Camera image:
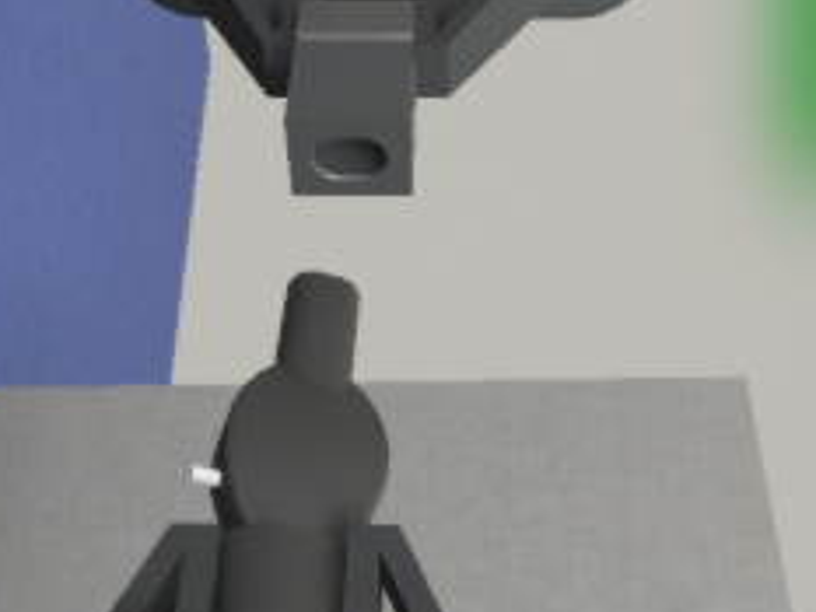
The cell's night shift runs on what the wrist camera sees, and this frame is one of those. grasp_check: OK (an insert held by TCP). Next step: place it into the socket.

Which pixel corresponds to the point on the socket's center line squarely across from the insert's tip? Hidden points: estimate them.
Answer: (337, 285)
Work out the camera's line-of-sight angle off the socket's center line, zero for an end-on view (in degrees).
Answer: 43
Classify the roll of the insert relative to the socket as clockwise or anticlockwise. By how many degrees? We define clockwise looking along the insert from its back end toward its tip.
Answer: 19° clockwise
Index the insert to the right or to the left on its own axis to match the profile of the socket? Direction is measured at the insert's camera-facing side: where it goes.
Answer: Left
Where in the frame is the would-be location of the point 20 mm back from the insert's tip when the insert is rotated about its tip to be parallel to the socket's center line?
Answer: (307, 451)
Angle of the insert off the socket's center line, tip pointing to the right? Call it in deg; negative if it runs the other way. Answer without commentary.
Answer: 1
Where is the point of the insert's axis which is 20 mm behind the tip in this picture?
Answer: (305, 429)
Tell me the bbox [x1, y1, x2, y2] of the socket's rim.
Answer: [313, 140, 385, 177]
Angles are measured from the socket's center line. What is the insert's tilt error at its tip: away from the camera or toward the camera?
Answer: The tip is off by 9° away from the camera.
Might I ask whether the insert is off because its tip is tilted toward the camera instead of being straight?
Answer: No
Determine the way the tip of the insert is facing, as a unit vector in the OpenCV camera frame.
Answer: [0.01, -0.54, 0.84]
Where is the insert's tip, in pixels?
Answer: (323, 292)
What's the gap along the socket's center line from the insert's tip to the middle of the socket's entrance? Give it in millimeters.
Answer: 19 mm
